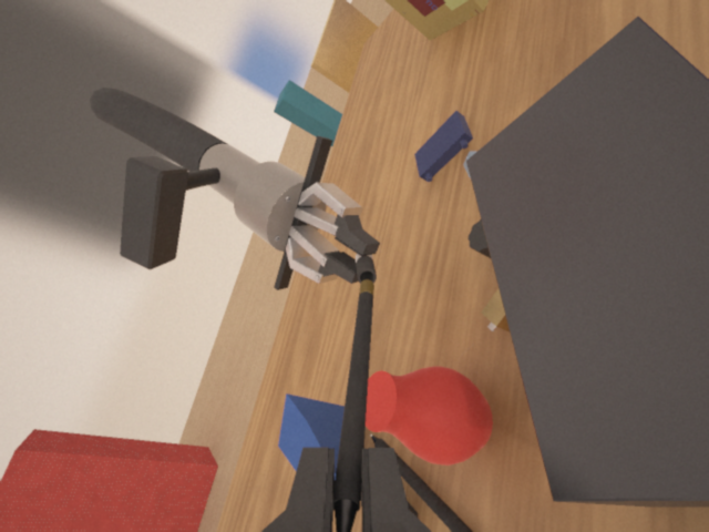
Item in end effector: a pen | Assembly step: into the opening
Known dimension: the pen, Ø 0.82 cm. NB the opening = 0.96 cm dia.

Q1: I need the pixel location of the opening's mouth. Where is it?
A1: x=367, y=277
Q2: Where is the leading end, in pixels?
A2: x=367, y=285
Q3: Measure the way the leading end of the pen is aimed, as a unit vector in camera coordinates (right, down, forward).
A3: [0.08, -0.48, 0.87]
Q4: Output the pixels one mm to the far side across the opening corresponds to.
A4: 1.3
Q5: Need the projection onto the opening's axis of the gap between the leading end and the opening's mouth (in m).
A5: 0.0277 m
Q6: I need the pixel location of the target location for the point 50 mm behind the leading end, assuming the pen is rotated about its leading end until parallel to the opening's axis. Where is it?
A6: x=375, y=339
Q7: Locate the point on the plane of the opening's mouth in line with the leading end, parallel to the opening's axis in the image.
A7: x=364, y=264
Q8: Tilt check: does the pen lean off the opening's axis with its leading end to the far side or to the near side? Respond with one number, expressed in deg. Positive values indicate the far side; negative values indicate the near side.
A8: -2
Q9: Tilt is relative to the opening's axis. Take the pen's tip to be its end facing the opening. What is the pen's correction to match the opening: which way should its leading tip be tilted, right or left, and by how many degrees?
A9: Left, 8 degrees
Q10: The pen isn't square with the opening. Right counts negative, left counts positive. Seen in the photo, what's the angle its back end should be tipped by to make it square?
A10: -8°
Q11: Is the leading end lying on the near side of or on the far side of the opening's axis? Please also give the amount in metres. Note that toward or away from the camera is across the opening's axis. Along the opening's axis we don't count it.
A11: Near side, 0.0100 m
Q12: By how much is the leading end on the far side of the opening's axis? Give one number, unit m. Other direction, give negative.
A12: -0.0100
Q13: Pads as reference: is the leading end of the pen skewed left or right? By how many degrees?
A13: Right, 5°
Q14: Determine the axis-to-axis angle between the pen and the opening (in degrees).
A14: 8°
